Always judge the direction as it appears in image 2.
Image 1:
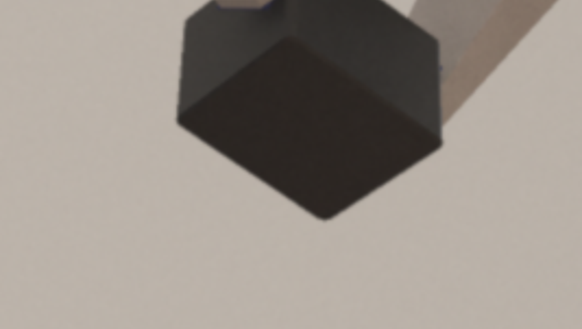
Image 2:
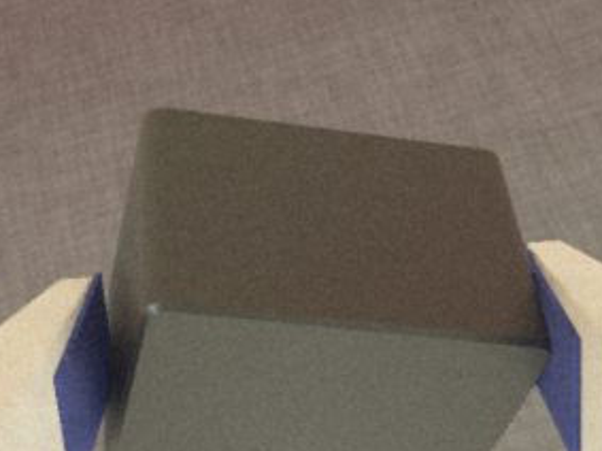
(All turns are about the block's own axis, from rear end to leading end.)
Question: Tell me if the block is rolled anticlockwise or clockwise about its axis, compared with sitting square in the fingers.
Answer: Clockwise
